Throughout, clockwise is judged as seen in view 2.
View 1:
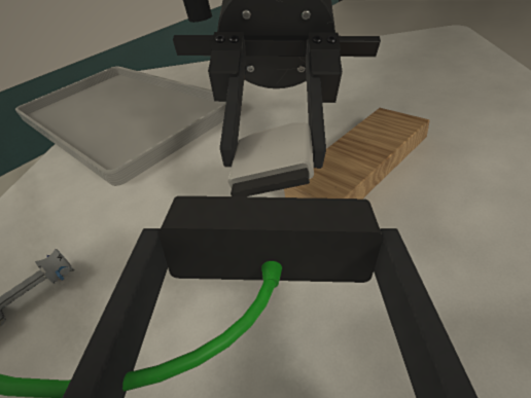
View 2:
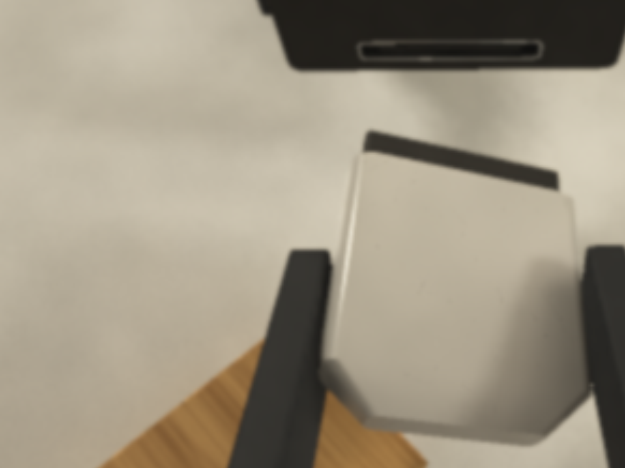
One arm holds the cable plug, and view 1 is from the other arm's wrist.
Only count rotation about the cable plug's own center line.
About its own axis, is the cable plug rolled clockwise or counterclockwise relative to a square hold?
clockwise

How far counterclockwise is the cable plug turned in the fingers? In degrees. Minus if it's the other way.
-18.0
